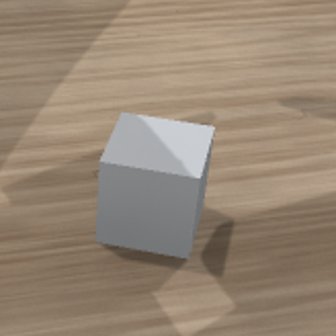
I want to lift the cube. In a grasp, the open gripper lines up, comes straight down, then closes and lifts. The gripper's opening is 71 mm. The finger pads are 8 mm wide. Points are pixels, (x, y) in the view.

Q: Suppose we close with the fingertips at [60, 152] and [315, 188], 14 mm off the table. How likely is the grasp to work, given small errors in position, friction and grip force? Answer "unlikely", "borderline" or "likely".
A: likely
